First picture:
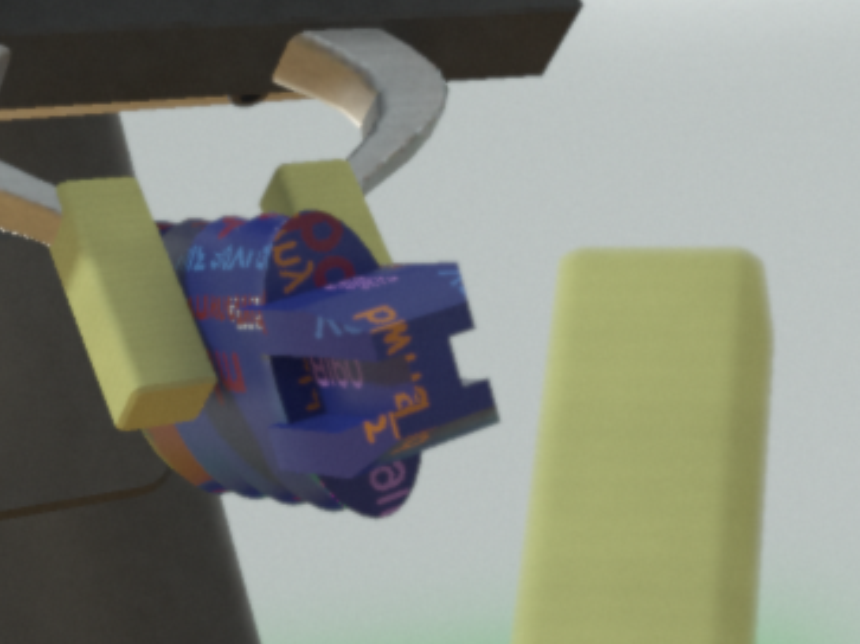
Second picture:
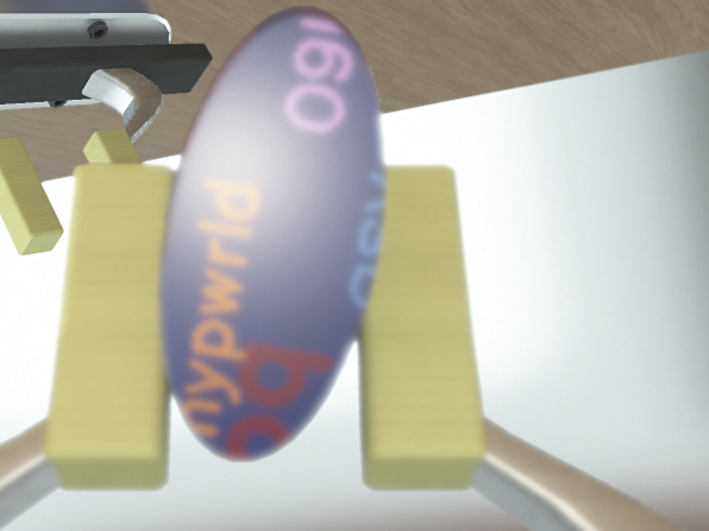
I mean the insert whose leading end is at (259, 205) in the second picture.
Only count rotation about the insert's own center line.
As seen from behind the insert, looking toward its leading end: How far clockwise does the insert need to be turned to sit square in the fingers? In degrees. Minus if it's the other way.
-10

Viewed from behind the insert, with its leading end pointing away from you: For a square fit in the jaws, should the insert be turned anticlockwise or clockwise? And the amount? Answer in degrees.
anticlockwise, 10°

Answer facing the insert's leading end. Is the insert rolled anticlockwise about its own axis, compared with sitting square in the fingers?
yes
